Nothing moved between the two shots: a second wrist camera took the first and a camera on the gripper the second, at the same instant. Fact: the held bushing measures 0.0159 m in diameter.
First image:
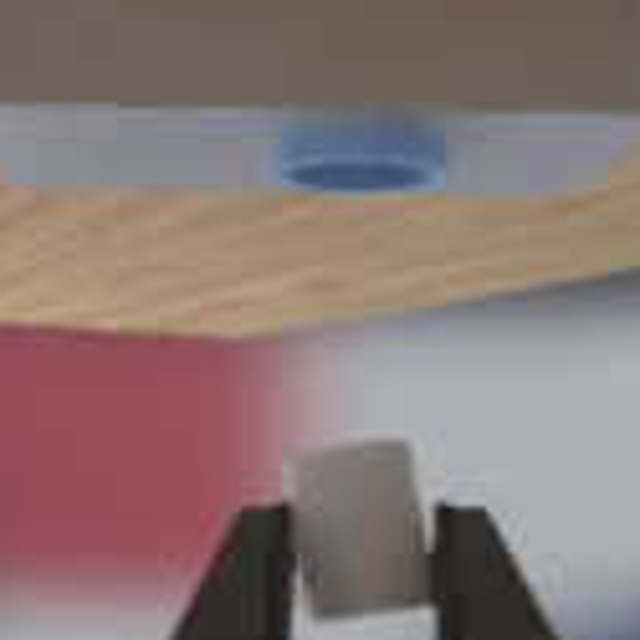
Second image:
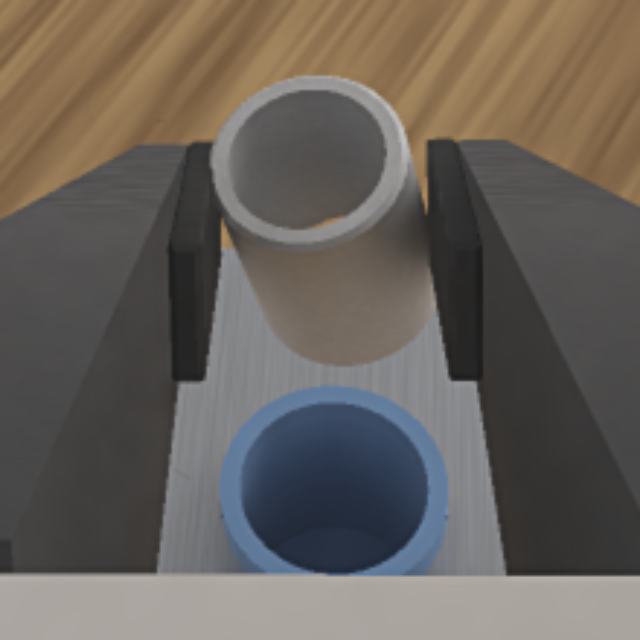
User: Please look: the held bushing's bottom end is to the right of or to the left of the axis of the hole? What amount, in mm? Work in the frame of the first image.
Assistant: 1.6 mm left

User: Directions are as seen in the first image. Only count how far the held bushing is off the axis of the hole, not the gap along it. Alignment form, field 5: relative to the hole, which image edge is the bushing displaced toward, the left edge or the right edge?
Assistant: Left edge
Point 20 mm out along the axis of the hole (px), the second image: [331, 376]

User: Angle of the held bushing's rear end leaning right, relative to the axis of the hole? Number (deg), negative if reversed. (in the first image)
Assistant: +9.2
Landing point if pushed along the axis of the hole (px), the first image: [347, 176]
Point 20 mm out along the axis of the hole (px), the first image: [359, 332]

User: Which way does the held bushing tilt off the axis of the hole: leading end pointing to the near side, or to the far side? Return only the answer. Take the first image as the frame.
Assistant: Far side
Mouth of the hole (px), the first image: [359, 176]
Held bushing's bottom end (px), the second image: [349, 280]
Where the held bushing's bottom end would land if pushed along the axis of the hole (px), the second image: [349, 485]
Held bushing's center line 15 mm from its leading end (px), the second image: [318, 193]
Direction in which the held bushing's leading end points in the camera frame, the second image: [0.23, 0.60, 0.77]
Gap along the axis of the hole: 35.1 mm
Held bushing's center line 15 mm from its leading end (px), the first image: [366, 570]
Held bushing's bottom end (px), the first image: [346, 452]
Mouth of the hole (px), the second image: [333, 485]

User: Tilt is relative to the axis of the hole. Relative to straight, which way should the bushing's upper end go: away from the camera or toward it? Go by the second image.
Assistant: Its upper end should go away from the camera.

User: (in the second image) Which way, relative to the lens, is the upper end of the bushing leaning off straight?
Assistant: Toward the lens
